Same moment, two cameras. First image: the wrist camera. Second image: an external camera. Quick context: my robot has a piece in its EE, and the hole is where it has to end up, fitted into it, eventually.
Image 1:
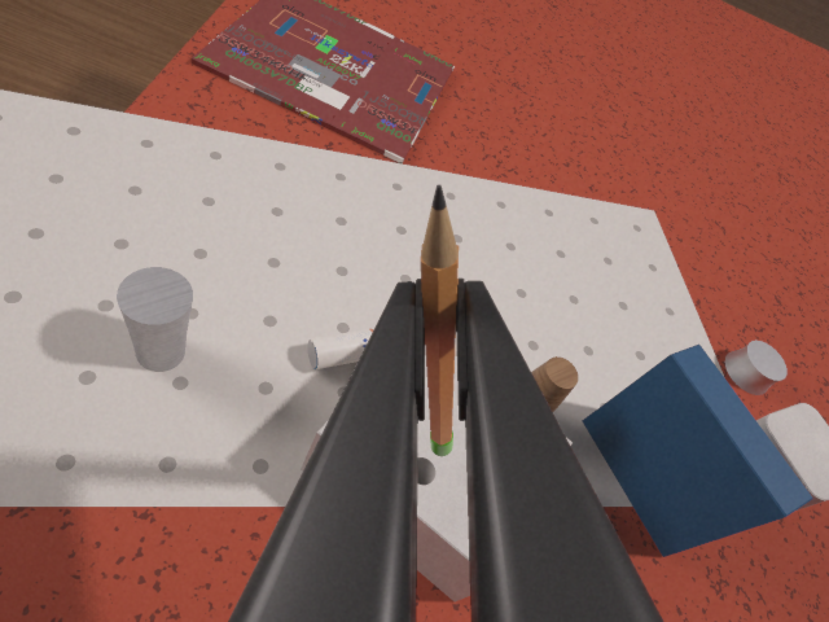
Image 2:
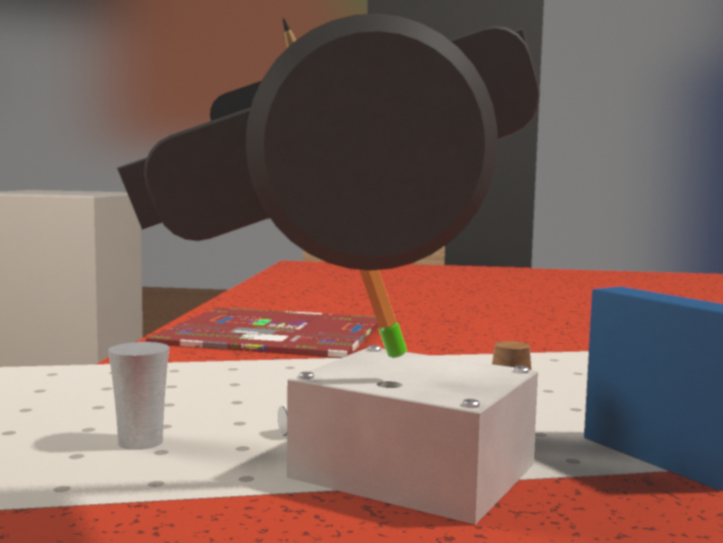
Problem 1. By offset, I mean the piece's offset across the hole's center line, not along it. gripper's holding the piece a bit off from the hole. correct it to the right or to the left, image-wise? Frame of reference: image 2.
to the left

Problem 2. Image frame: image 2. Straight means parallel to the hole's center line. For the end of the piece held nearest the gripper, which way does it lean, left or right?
left

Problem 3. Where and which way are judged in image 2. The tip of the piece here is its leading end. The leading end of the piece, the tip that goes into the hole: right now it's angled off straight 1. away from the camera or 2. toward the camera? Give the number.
1

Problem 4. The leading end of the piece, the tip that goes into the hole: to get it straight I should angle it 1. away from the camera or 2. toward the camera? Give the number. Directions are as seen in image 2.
2

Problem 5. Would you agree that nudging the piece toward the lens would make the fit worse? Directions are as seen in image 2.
No

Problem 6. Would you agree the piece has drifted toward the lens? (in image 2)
No
